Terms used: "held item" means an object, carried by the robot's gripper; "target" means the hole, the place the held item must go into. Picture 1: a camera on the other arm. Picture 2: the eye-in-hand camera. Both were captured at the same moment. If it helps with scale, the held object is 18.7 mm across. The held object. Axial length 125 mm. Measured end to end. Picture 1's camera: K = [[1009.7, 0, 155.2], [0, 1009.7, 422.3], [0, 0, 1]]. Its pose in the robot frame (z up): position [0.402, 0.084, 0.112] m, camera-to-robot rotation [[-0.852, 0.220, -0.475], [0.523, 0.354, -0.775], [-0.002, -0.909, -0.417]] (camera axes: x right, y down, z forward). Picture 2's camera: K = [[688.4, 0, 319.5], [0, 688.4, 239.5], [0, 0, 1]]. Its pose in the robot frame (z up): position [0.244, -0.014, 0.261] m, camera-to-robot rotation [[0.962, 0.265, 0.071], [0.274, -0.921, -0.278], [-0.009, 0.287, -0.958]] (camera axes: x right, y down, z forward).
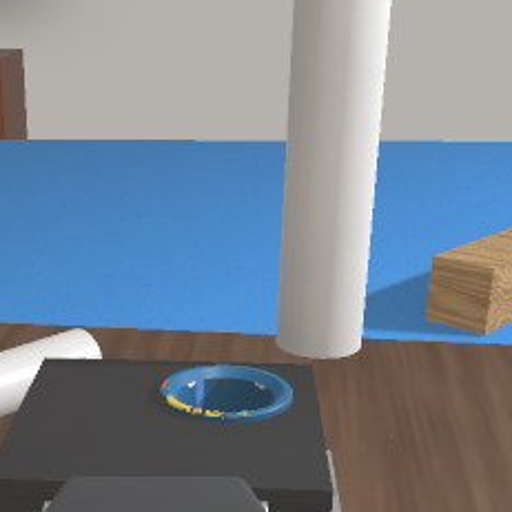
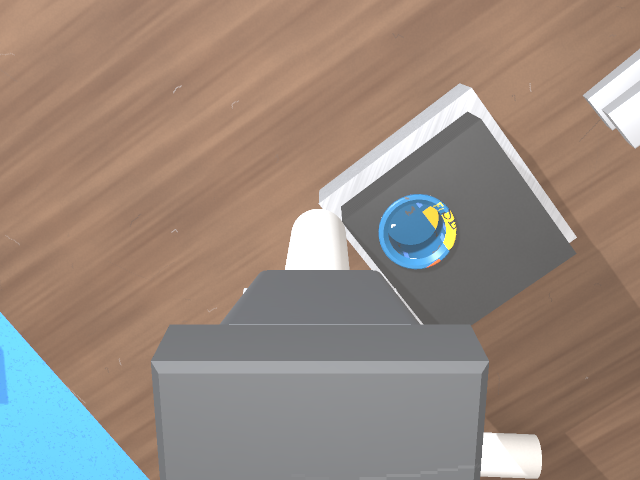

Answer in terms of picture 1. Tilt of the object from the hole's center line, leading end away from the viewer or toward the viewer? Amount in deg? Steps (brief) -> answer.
If it were straight, the object would be seen about 70° from end-on
It's seen about 70° from end-on
Its back end leans 70 - 70 = 0°
Final answer: 0°
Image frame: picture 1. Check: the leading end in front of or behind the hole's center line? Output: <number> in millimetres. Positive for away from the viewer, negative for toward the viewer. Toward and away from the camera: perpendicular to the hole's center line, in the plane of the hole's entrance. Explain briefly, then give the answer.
Picture 1: leading end at [318, 343], hole at [226, 388]
Picture 2: leading end at [318, 235], hole at [417, 232]
Let g be the gap along the axis, d the offset away from picture 1's camera, and s the offset to the right in picture 1
s ≈ 18.9 mm
In picture 1 it looks 10.6 mm out along the axis: 0.92 g + 0.38 d - 0.02 s = 10.6
In picture 2 it looks -30.9 mm across the axis (right is positive): -0.99 d - 0.17 s = -30.9
Solving: g = 0.4 mm, d = 28.0 mm
Final answer: +28.0
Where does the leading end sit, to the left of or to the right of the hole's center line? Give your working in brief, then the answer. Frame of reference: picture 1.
Leading end at [318, 343], hole at [226, 388]
Gap along the axis ≈ 0.1 mm
Pushed straight in, it lands at [318, 344]
Its miss has a component of 89.6 px to the right
Scale that way ≈ 4.74 px/mm
Offset = 89.6 / 4.74 = 18.9 mm
Final answer: right
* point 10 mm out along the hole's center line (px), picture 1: [227, 341]
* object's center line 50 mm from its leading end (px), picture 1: [334, 111]
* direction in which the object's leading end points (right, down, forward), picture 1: [0.00, 0.91, 0.42]
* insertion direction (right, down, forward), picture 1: [0.00, 0.91, 0.42]
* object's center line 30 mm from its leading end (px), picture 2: [317, 263]
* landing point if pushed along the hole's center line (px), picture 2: [318, 235]
